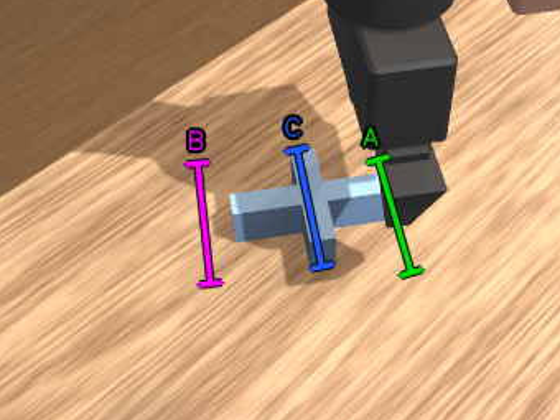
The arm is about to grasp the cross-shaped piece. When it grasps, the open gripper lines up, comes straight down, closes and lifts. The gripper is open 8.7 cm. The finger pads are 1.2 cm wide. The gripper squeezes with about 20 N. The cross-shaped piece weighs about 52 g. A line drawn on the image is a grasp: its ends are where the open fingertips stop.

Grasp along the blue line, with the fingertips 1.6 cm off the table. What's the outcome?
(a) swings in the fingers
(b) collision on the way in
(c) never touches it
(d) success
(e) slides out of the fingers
d
